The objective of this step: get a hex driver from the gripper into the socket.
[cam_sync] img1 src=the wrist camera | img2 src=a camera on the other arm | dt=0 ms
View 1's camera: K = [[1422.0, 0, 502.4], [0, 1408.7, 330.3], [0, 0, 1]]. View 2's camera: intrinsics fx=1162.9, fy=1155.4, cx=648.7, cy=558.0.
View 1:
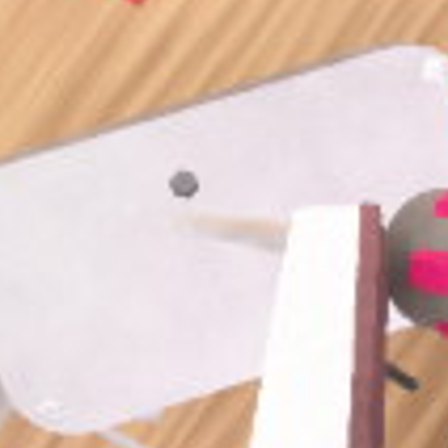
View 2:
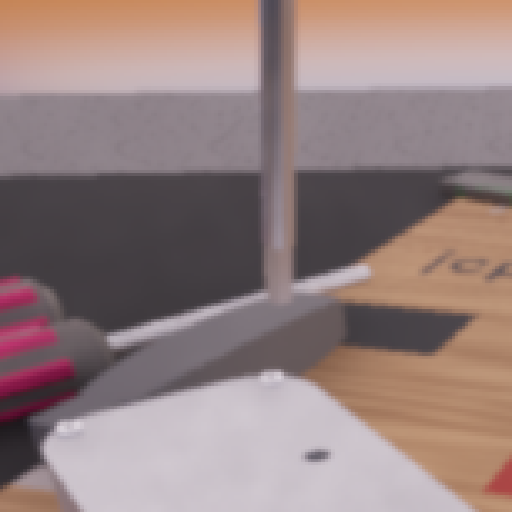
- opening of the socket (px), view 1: (184, 184)
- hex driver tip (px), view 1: (181, 223)
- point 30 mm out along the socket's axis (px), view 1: (190, 218)
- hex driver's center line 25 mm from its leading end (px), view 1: (257, 233)
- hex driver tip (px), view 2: (279, 296)
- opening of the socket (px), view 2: (317, 455)
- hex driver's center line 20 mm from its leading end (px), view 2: (278, 178)
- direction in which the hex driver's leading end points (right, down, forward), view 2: [-0.23, 0.63, 0.74]
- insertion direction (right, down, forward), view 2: [0.00, 0.85, 0.53]
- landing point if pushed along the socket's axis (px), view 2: (306, 454)
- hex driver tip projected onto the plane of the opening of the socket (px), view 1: (177, 193)
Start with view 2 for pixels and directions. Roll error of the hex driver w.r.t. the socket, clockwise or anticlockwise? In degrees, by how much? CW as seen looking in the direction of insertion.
Can't tell exactly from this view: probably between 1 degree anticlockwise and 37 degrees anticlockwise. I'd look again from closer, or from another side.
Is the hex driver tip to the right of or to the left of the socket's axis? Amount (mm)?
1.5 mm left
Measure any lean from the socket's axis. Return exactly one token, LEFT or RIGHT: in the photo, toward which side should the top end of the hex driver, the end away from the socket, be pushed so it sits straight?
LEFT
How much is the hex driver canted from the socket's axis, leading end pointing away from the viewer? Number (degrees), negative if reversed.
21
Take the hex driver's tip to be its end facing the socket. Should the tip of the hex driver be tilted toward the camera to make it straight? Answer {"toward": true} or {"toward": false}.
{"toward": true}
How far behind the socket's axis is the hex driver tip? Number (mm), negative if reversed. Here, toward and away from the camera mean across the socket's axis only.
1.1
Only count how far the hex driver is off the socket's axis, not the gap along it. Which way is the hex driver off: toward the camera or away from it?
Away from the camera, 1.1 mm.
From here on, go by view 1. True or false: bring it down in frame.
False
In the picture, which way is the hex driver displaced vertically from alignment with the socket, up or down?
Down
